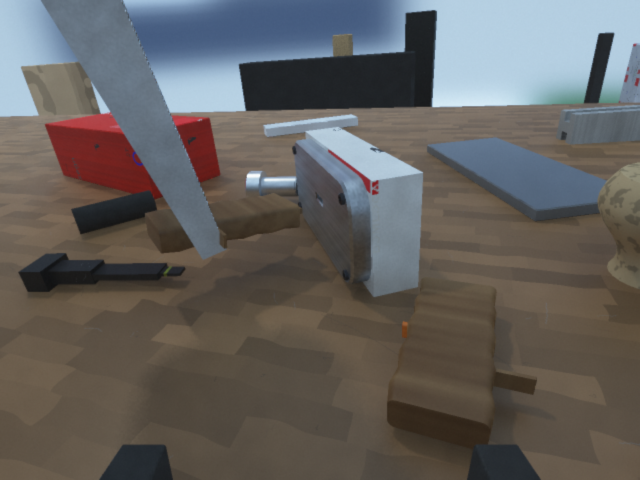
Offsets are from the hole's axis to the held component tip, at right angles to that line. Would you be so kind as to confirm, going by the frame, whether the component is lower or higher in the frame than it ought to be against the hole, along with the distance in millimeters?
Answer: Lower, 1.8 mm
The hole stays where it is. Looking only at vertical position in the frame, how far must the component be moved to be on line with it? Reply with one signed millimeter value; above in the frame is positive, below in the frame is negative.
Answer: +1.8 mm
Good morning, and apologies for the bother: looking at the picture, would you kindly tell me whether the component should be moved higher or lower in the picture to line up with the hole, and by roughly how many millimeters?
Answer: Higher, by 1.8 mm
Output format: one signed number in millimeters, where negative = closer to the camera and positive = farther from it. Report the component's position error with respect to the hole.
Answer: 5.2
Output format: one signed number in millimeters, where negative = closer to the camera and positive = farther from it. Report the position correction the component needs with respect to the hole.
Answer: -5.2
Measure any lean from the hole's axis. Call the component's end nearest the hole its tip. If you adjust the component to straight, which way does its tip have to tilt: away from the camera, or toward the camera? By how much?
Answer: Toward the camera, 19 degrees
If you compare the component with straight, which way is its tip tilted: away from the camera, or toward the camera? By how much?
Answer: Away from the camera, 19 degrees
